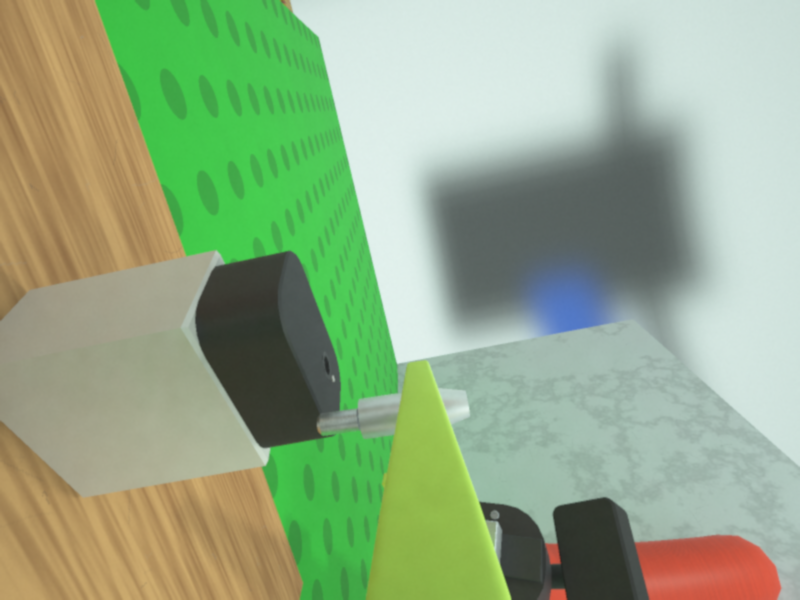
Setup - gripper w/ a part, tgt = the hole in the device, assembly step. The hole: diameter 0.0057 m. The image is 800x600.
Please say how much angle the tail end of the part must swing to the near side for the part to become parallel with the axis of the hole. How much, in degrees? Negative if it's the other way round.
1
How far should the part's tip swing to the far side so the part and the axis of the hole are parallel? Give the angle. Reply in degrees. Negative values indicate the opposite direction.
1
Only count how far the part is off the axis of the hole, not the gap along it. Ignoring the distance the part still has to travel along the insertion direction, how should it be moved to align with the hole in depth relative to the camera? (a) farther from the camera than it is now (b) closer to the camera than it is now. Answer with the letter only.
a
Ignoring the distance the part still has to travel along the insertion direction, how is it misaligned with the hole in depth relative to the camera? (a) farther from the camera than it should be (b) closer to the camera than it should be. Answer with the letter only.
b
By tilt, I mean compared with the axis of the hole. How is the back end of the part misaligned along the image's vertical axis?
Tilted down
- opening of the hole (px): [326, 365]
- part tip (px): [318, 425]
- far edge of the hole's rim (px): [329, 365]
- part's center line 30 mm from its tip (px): [437, 407]
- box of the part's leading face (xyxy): [316, 417, 320, 432]
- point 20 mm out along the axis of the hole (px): [393, 352]
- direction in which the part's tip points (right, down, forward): [-0.99, 0.16, 0.07]
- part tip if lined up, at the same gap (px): [327, 365]
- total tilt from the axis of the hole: 2 deg
